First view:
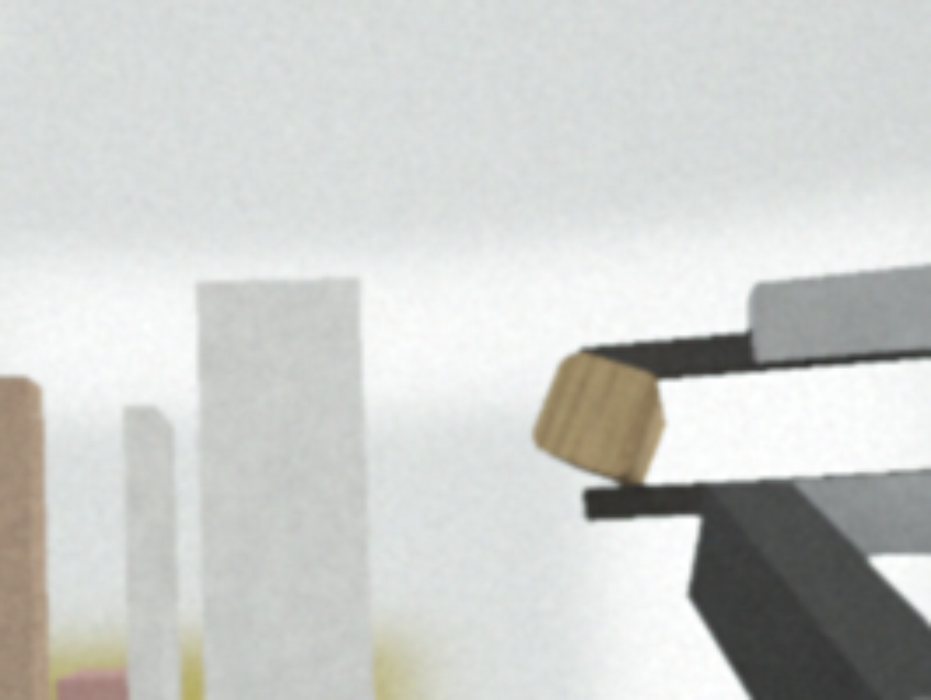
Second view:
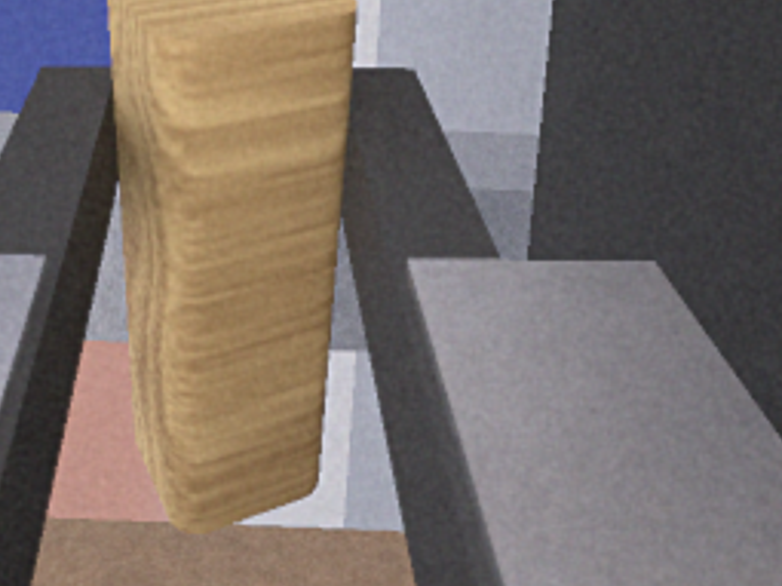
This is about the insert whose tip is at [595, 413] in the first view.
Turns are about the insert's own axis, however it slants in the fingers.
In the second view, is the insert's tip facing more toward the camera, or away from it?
Away
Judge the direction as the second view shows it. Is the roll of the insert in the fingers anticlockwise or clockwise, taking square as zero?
Anticlockwise
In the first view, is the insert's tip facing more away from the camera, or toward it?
Toward
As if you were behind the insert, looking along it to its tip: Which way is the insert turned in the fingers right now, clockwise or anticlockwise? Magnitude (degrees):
Anticlockwise, 23.1°
